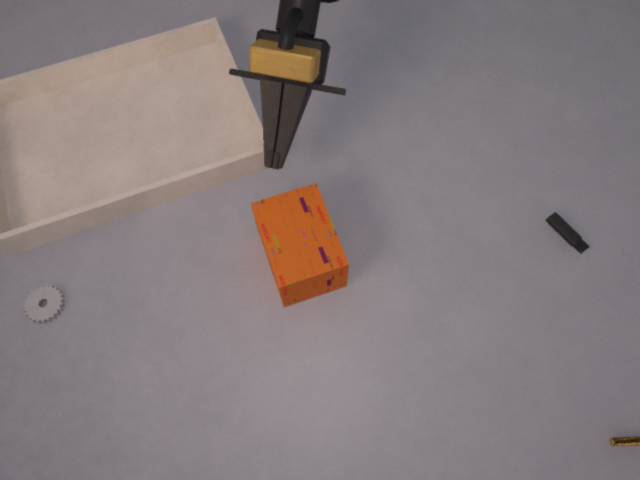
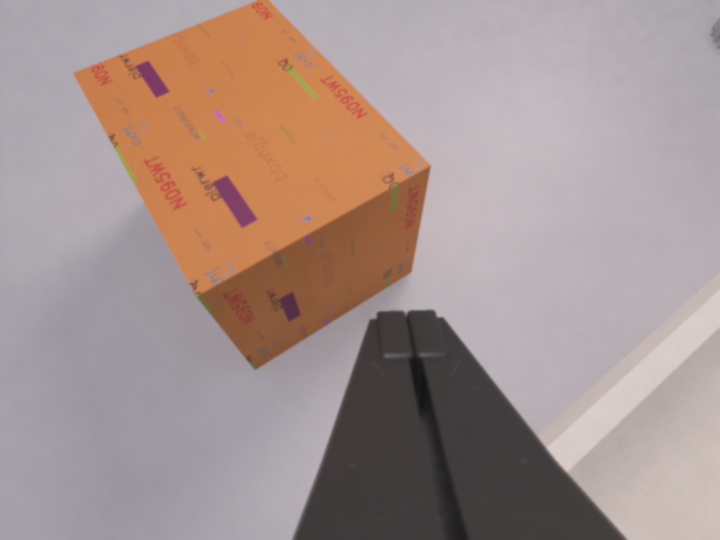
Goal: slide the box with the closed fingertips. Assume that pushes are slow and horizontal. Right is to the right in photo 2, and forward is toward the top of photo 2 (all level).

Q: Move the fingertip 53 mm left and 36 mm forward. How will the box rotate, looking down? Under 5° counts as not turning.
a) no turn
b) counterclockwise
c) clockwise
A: c

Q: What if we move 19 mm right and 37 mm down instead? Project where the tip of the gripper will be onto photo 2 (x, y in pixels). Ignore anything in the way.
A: (458, 380)

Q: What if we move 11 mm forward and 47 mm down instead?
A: (393, 355)

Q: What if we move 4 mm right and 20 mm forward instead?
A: (418, 268)
